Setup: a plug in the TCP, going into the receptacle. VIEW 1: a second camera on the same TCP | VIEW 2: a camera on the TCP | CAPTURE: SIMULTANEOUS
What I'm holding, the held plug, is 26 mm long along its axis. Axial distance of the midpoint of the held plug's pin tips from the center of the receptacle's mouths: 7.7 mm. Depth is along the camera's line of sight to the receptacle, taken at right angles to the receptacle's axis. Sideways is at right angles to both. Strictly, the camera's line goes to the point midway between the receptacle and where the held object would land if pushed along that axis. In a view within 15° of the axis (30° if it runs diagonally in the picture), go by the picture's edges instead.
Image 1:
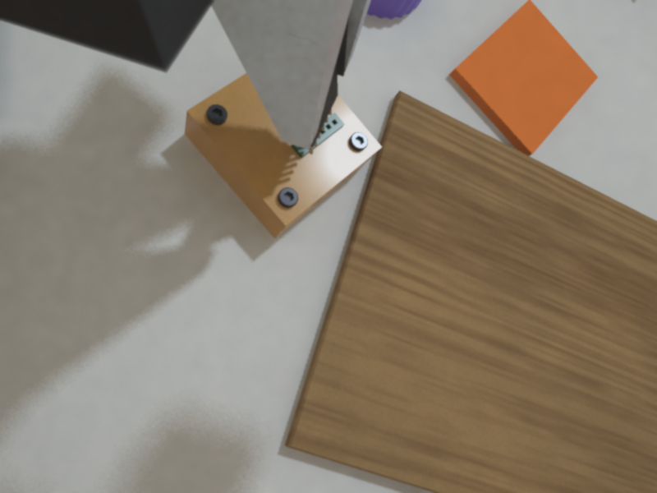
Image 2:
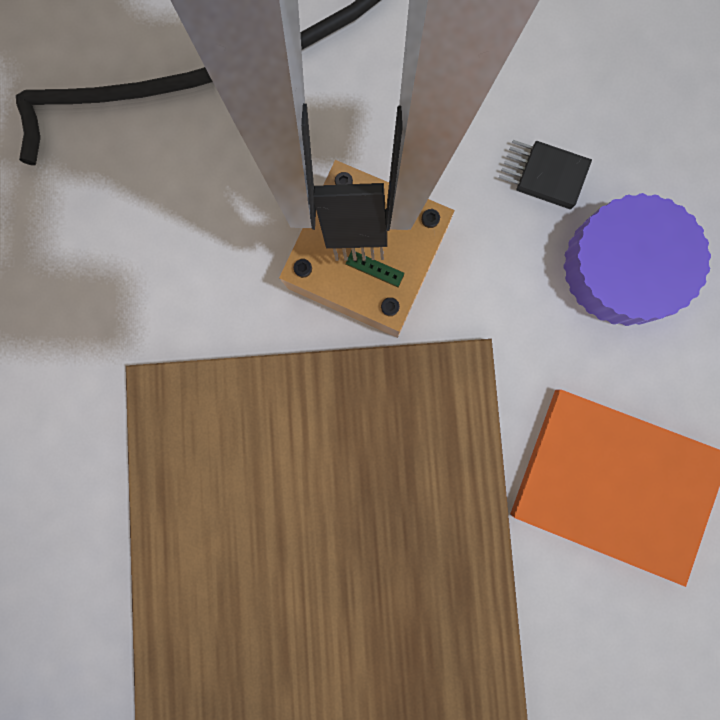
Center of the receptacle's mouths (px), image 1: (319, 133)
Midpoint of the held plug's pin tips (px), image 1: (320, 133)
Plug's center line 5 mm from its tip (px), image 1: (319, 123)
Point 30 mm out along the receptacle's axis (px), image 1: (358, 76)
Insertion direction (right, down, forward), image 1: [-0.31, 0.22, 0.92]
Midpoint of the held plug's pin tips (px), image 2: (359, 259)
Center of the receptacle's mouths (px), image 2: (375, 267)
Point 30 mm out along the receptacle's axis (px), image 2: (373, 231)
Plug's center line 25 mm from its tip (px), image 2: (348, 191)
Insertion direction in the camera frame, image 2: [0.04, 0.08, 1.00]
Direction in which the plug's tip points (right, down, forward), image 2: [0.10, 0.43, 0.90]
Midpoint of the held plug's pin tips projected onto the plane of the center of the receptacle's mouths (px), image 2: (360, 267)
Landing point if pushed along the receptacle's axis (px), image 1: (312, 145)

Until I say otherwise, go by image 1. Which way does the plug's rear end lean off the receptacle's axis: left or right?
Left

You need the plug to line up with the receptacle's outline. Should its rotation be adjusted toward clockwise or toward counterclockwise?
It should be adjusted toward clockwise.

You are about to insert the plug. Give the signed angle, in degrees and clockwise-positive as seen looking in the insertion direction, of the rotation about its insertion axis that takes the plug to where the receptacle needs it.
+23°

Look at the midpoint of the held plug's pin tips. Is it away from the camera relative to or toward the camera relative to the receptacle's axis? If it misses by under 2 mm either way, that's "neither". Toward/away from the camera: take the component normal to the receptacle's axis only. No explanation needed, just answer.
Toward
